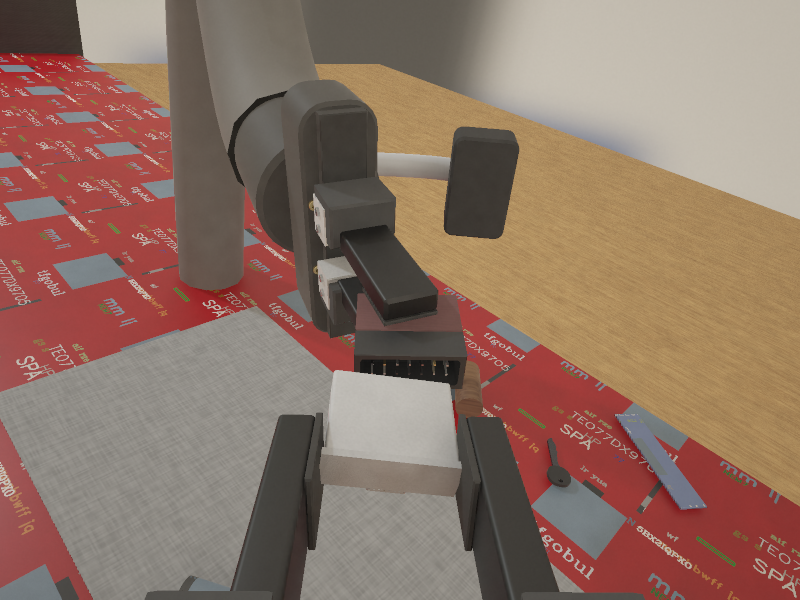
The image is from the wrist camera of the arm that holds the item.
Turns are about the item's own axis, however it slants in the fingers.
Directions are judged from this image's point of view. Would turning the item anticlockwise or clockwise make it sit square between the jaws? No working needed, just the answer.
Anticlockwise
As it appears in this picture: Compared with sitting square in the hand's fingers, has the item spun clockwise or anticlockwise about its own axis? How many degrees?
Clockwise, 8 deg
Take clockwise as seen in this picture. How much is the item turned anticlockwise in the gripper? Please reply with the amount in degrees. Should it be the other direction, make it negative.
-8
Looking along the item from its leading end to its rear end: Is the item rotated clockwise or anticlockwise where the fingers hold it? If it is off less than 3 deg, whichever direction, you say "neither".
Anticlockwise
